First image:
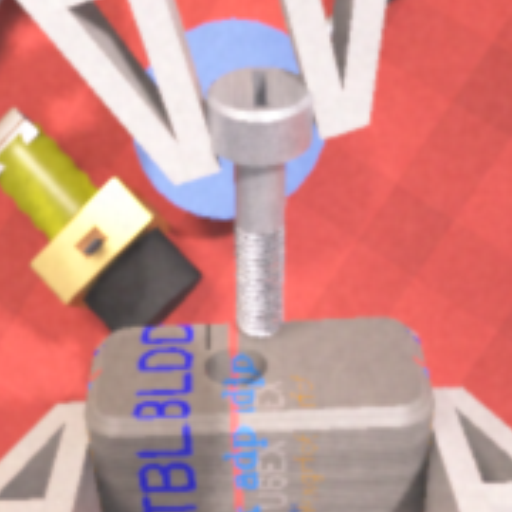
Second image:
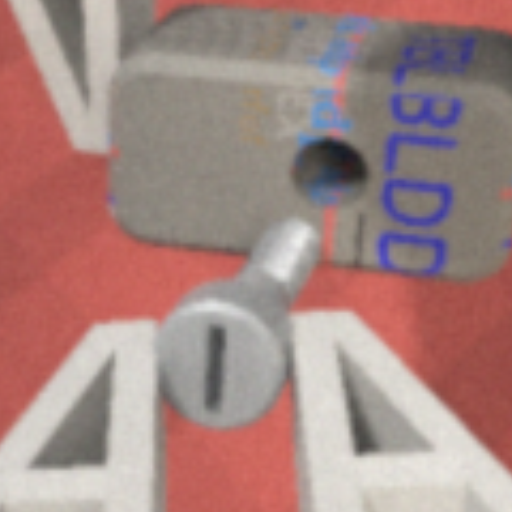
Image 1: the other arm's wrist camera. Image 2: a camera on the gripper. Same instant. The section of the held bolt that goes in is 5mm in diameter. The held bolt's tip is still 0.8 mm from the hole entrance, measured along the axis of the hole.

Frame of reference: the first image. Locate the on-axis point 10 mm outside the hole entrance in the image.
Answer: (231, 282)
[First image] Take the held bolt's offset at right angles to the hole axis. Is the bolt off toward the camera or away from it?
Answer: away
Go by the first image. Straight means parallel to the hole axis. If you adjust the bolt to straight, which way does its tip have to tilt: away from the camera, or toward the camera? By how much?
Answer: Toward the camera, 5 degrees
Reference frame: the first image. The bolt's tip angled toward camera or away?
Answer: away
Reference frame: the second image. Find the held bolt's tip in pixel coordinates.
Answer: (292, 246)
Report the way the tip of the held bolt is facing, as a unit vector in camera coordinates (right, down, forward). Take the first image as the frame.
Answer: [0.03, 0.73, 0.68]
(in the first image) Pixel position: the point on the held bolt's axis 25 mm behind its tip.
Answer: (259, 106)
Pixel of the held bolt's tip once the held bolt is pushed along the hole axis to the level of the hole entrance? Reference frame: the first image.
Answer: (259, 328)
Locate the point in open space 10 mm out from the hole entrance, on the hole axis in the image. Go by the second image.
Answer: (309, 222)
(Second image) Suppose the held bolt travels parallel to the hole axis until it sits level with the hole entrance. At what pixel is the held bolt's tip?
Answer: (294, 242)
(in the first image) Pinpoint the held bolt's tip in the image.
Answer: (259, 322)
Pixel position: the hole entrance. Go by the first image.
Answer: (235, 366)
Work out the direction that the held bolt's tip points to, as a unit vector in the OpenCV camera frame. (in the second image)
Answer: [0.28, -0.34, 0.90]
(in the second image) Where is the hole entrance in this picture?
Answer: (329, 174)
